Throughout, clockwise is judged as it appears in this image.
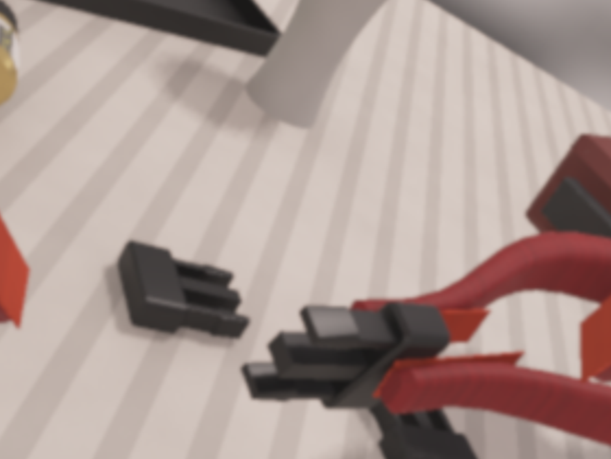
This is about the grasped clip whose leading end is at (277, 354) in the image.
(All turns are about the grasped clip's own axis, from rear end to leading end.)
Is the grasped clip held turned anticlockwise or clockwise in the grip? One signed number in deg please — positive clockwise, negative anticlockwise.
12
